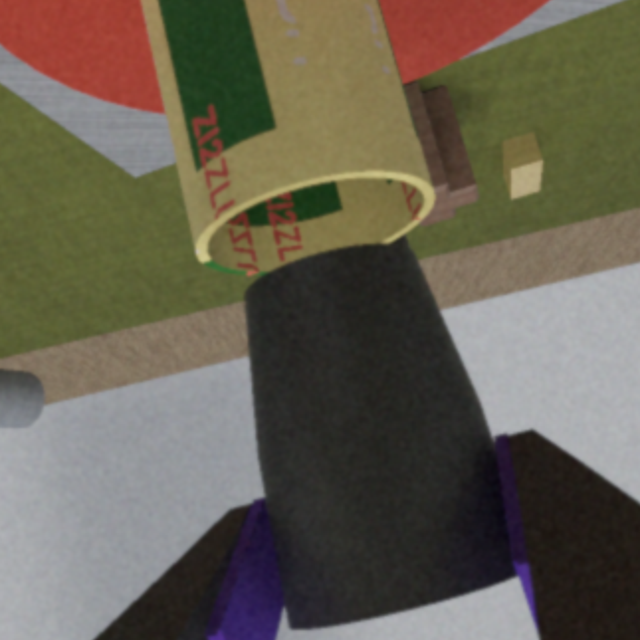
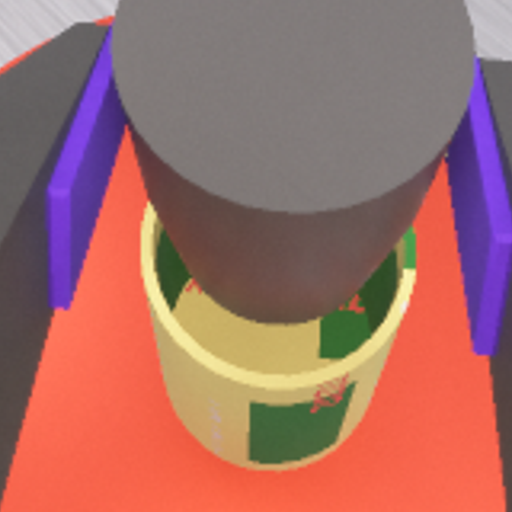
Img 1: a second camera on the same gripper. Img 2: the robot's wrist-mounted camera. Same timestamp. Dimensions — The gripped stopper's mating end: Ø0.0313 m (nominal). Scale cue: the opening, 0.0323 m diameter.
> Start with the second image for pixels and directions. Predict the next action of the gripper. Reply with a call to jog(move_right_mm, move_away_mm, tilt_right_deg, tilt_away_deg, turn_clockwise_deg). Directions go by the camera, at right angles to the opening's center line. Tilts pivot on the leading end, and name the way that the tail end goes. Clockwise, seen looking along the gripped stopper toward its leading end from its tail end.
jog(0.2, 0.1, 0, 0, 0)
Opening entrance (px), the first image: [316, 229]
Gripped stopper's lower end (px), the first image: [330, 278]
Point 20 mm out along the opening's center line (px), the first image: [350, 360]
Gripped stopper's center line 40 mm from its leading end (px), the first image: [402, 558]
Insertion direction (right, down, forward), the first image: [-0.24, -0.95, 0.21]
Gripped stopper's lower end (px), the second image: [278, 219]
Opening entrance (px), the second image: [278, 241]
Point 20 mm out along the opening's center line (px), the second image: [283, 179]
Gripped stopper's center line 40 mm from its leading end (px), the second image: [290, 61]
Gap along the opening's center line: 8 mm
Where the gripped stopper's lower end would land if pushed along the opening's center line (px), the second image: [276, 241]
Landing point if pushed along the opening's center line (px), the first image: [317, 228]
